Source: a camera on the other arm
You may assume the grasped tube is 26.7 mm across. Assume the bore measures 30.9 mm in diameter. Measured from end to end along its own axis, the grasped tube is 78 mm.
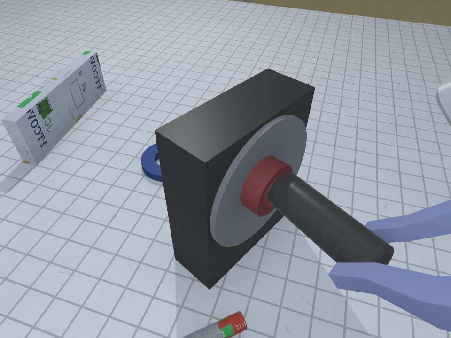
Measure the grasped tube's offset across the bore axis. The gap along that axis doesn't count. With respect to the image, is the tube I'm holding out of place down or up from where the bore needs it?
up
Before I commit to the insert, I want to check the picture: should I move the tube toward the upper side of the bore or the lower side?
Move it toward the lower side in the picture.
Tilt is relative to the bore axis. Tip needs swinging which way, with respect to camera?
Toward the camera.
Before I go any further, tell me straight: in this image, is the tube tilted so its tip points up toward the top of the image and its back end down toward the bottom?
Yes
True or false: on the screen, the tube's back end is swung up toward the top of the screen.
False
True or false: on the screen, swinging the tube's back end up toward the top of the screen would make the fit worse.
False
